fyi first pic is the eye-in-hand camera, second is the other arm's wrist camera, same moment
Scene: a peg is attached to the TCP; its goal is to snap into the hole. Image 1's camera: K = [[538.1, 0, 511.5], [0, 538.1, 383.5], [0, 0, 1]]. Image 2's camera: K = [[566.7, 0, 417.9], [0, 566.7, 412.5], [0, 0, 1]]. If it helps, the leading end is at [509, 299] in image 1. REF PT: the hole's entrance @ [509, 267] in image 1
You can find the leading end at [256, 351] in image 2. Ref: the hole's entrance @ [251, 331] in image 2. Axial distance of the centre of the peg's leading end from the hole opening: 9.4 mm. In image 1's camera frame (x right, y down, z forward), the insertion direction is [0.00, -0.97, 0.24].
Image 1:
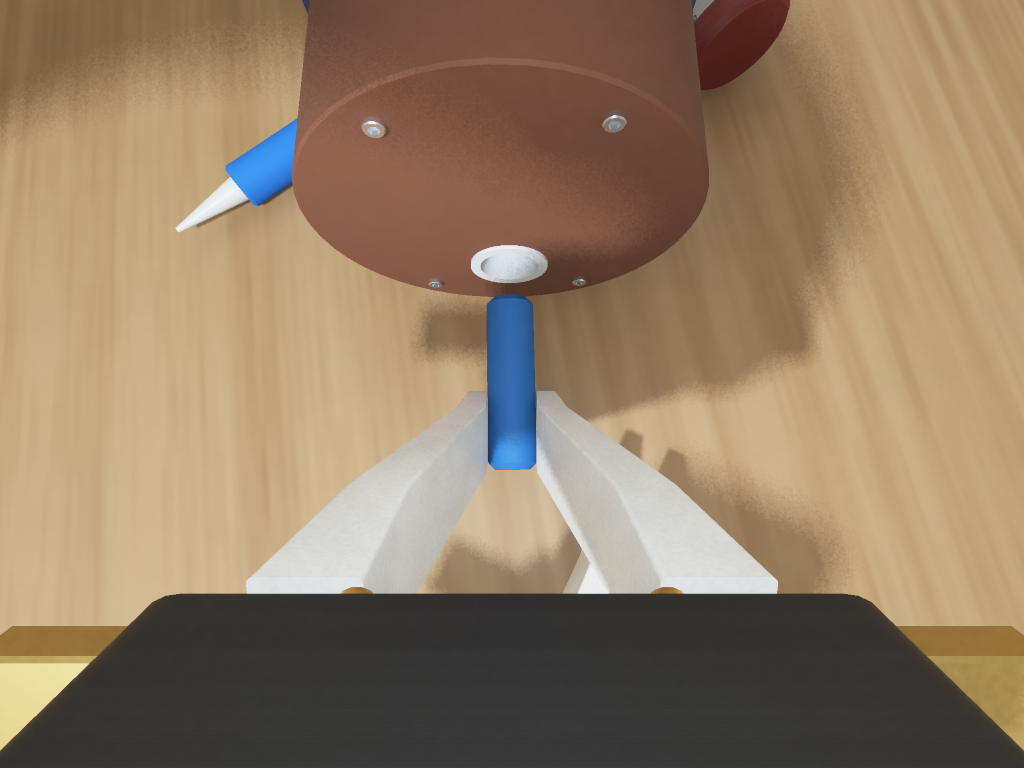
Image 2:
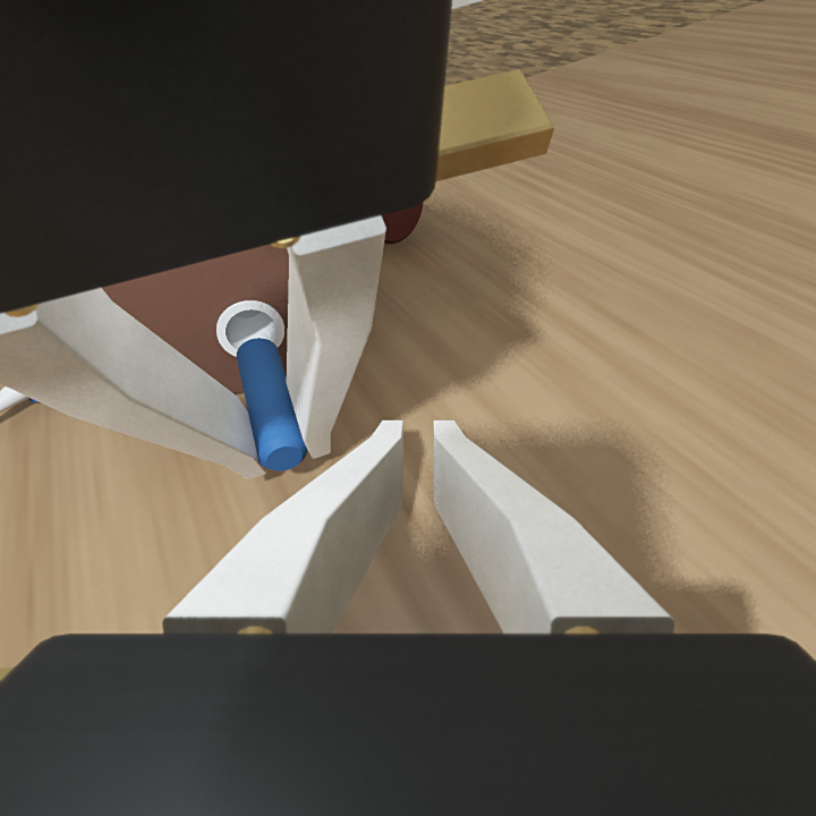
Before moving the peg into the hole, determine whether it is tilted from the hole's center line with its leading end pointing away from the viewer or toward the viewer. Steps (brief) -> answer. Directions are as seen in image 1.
If it were straight, the peg would be seen about 67° from end-on
It's seen about 72° from end-on
Its rear end leans 72 - 67 = 5° away from the viewer, so its leading end points toward the viewer
Answer: Toward
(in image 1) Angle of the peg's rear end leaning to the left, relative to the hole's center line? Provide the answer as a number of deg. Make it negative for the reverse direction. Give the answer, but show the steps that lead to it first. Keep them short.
Leading end at [509, 299]
50 mm back along its center line: [512, 465]
If it were straight, that would be at [510, 465]
The difference has a component of 2.5 px to the right
At about 3.5 px/mm, that's 2.5 / 3.5 = 0.7 mm
Its rear end leans asin(0.7 / 50) = 1° that way, so its leading end points to the left
Answer: -1
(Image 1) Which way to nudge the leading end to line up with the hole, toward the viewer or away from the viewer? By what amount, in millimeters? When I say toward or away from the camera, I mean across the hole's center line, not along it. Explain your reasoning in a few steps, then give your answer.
Image 1: leading end at [509, 299], hole at [509, 267]
Image 2: leading end at [256, 351], hole at [251, 331]
Let g be the gap along the axis, d the offset away from image 1's camera, and s the offset to the right in image 1
s ≈ 0.1 mm
In image 1 it looks 9.5 mm out along the axis: 0.9 g + 0.44 d = 9.5
In image 2 it looks 6.9 mm out along the axis: 0.51 g + 0.85 d - 0.12 s = 6.9
Solving: g = 9.3 mm, d = 2.5 mm
Answer: Toward, 2.5 mm
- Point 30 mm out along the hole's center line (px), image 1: [509, 362]
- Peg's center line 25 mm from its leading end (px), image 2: [269, 398]
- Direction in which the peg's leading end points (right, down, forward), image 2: [-0.34, -0.67, 0.66]
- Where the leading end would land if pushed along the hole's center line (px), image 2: [253, 337]
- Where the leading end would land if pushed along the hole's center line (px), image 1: [509, 270]
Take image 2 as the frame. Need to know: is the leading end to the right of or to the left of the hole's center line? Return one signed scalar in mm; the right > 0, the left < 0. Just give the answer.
+0.4
